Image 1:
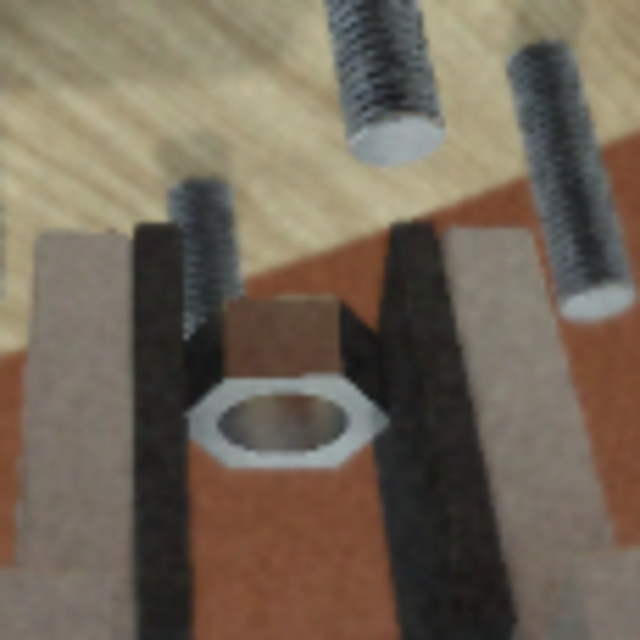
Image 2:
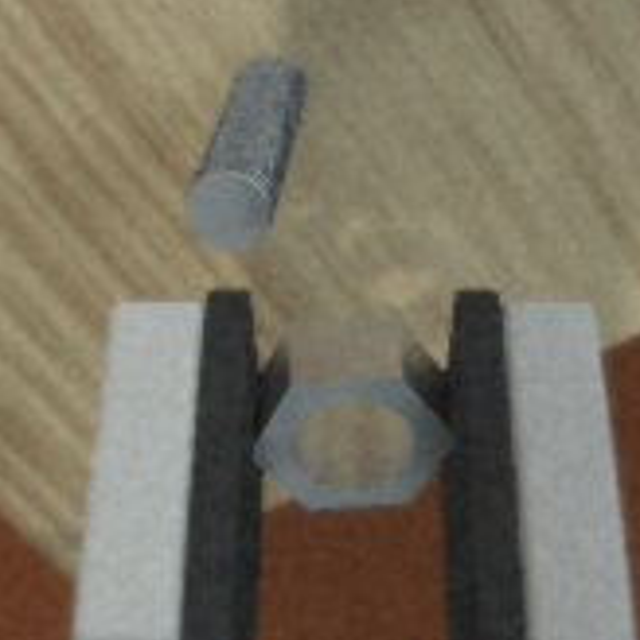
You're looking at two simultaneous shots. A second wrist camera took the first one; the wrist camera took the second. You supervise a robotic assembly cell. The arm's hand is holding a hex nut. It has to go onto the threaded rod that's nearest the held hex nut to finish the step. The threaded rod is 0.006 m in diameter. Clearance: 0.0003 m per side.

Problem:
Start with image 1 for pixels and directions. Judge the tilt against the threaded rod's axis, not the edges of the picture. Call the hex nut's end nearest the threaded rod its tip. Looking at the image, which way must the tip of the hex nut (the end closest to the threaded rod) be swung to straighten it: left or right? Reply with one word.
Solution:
left

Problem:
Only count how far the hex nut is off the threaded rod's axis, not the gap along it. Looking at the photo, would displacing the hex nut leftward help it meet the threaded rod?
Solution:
No

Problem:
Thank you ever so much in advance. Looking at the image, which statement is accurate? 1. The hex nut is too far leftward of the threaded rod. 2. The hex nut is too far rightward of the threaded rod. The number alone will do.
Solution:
1

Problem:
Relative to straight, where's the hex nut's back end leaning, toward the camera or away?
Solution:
It's leaning toward the camera.

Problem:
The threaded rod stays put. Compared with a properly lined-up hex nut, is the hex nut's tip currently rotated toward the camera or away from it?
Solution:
The tip is rotated 10° away from the camera.

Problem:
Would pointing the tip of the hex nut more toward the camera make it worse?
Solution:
No

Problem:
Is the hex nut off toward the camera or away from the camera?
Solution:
toward the camera

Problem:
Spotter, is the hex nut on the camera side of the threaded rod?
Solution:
Yes

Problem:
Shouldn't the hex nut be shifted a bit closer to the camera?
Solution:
No
